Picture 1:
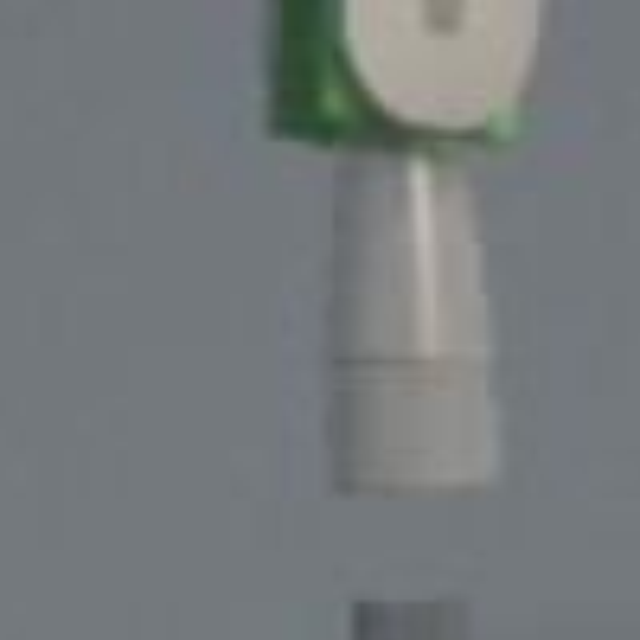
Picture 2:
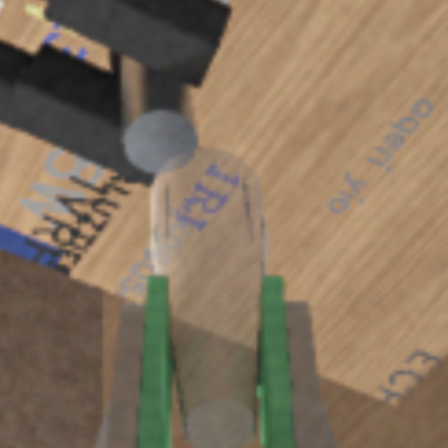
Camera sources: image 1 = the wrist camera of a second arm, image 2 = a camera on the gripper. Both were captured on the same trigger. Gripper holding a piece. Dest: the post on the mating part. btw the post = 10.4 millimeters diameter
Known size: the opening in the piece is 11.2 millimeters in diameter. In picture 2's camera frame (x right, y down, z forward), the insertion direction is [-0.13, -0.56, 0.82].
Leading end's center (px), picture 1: (412, 488)
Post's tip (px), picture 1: (410, 596)
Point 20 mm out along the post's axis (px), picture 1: (403, 361)
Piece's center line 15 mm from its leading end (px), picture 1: (406, 316)
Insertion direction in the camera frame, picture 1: [0.03, 0.99, 0.09]
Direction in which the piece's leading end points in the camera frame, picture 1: [0.03, 0.99, 0.14]
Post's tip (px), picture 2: (161, 142)
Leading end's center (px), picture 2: (206, 194)
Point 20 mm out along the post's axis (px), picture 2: (168, 225)
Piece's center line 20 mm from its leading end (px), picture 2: (212, 284)
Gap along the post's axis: 9.3 mm
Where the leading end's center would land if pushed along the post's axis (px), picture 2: (201, 158)
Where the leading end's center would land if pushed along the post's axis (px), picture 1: (415, 594)
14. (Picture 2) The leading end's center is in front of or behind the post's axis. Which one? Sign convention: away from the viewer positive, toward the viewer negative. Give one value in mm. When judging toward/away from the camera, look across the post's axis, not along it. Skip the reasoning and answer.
3.3
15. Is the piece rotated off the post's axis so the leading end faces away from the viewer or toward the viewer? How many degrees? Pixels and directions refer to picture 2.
1.3 deg away
